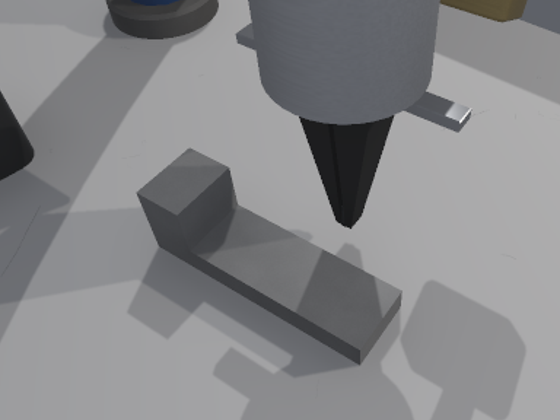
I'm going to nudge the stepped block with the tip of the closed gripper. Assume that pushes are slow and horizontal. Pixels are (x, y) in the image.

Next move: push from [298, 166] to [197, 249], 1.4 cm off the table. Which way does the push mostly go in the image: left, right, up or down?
left

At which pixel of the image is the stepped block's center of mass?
[249, 248]

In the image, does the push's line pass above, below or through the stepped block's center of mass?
Above it

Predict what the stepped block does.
It slides, and turns counterclockwise by about 35° (seen from above).
